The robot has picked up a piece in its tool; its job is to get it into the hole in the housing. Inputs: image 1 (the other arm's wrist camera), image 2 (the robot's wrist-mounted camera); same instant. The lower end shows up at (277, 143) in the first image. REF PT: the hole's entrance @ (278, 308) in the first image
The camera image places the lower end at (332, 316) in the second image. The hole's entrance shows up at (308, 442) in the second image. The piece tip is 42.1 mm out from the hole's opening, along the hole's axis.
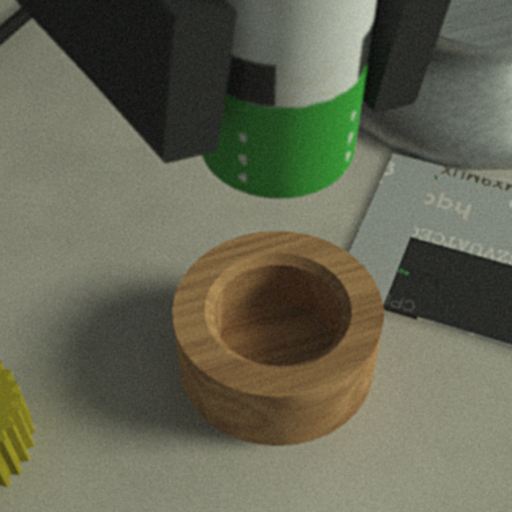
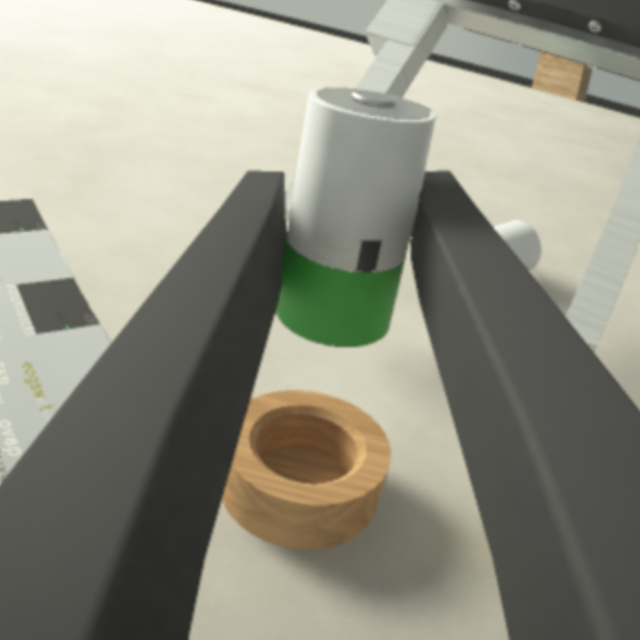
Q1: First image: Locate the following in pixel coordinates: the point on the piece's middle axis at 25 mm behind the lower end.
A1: (282, 9)
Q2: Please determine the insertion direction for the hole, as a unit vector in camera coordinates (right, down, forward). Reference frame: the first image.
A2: [-0.01, 0.56, 0.83]
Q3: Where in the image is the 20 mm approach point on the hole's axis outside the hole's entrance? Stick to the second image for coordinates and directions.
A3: (318, 386)
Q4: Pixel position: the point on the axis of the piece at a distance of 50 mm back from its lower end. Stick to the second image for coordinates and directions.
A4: (373, 102)
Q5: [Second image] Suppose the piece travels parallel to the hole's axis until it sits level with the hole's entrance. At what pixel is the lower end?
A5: (307, 446)
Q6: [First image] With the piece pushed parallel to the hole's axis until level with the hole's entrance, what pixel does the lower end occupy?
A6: (274, 302)
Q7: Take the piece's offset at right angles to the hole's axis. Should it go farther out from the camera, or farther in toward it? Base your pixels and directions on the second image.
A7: Farther out from the camera, 1.6 mm.
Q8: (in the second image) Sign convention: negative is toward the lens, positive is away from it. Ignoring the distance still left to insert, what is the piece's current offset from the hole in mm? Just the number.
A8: -1.6
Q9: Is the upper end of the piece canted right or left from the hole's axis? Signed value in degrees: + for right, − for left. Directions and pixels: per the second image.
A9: 0.3
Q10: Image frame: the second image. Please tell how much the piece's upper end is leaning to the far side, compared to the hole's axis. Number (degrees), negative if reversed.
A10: 2.3
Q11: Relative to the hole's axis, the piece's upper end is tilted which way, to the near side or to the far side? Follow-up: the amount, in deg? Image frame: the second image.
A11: Far side, 2.3 deg
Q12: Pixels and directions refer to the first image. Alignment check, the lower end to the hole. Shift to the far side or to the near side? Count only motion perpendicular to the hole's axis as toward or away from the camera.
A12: Near side
